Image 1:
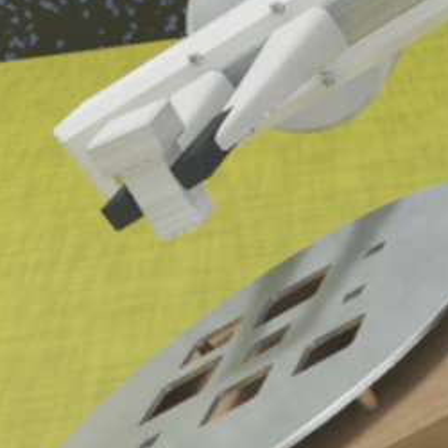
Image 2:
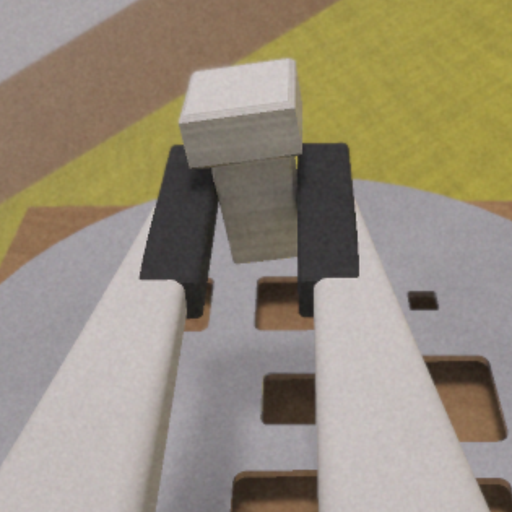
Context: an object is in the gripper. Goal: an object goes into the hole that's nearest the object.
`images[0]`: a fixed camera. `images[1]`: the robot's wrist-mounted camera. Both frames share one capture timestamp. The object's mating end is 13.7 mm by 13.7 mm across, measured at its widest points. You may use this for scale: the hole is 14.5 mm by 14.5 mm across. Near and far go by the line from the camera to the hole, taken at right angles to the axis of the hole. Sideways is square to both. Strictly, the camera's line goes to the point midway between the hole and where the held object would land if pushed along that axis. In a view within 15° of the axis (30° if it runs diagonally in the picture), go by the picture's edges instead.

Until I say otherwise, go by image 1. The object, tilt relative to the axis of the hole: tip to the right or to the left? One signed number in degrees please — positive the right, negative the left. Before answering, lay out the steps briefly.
Tip at (188, 224)
30 mm back along its center line: (131, 129)
If it were straight, that would be at (120, 135)
The difference has a component of 12.3 px to the right
At about 3.77 px/mm, that's 12.3 / 3.77 = 3.3 mm
Its rear end leans asin(3.3 / 30) = 6° that way, so its tip points to the left
=> -6

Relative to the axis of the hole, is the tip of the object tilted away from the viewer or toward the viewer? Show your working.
If it were straight, the object would be seen about 81° from end-on
It's seen about 76° from end-on
Its rear end leans 81 - 76 = 5° toward the viewer, so its tip points away from the viewer
=> away

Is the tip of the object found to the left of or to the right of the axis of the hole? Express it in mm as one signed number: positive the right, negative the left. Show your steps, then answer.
Tip at (188, 224), hole at (266, 342)
Gap along the axis ≈ 40.9 mm
Pushed straight in, it lands at (276, 338)
Its miss has a component of 11.0 px to the right
Scale that way ≈ 3.55 px/mm
Offset = 11.0 / 3.55 = 3.1 mm
=> 3.1

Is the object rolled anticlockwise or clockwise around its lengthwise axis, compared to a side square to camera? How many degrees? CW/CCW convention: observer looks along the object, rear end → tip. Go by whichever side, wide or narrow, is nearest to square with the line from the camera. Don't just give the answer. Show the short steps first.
Across its tip, its midline runs from (167, 232) to (209, 215)
Square to the camera, that would run from (166, 236) to (210, 211)
So it's rolled about 26° clockwise
=> 26° clockwise

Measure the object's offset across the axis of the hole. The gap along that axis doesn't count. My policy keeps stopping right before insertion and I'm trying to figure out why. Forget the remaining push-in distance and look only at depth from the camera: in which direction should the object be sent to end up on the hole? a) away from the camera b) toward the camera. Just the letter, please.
a
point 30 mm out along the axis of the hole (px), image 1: (202, 260)
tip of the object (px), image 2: (270, 239)
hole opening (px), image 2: (296, 397)
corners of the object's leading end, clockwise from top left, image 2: (237, 224), (305, 215), (306, 257), (232, 265)
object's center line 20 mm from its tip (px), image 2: (251, 149)
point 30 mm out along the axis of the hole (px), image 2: (293, 289)
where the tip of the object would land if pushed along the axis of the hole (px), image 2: (276, 392)
